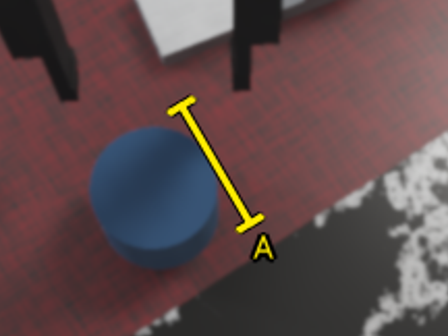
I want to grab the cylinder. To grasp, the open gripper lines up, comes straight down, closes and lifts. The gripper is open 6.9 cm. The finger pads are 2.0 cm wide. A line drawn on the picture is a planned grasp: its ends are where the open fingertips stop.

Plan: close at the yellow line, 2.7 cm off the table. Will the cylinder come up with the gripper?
No
